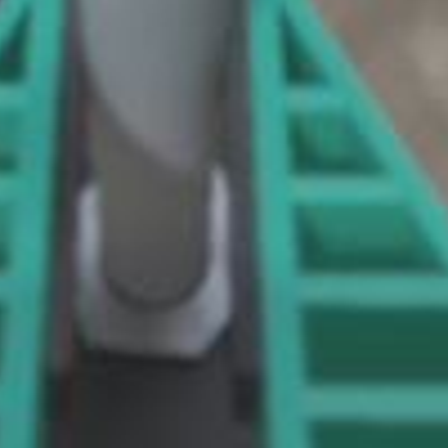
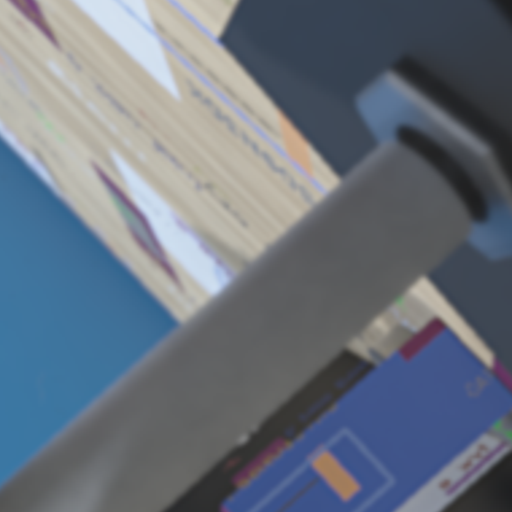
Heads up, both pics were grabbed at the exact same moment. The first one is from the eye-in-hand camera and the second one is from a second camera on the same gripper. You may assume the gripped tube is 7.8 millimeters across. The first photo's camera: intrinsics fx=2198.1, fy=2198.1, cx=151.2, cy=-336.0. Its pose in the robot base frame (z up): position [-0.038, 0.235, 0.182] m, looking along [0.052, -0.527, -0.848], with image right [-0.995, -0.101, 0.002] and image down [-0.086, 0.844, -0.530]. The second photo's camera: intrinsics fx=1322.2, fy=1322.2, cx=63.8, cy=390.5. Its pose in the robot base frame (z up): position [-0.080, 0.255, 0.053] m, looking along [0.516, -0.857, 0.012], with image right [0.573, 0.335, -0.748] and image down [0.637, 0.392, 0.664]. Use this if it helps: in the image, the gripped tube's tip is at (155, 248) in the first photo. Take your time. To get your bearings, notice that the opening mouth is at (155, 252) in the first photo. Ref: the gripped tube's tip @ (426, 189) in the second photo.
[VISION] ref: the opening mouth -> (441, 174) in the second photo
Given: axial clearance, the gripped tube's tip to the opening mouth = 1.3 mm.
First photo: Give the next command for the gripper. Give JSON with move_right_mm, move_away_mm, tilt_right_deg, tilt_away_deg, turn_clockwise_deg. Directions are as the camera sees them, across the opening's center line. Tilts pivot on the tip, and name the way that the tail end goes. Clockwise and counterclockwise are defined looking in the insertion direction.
{"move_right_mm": 0.0, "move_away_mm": 0.1, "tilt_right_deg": 0, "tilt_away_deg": 0, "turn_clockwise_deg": 0}
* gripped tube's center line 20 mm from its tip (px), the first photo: (154, 151)
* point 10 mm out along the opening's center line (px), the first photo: (156, 207)
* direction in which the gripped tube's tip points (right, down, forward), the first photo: [0.00, 0.53, 0.85]
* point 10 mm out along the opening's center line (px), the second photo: (319, 282)
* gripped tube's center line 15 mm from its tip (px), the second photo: (244, 352)
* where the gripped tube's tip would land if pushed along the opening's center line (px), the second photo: (442, 175)
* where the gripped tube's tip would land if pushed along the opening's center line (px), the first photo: (155, 254)
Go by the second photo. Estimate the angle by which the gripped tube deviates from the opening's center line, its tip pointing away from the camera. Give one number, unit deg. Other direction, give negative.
0
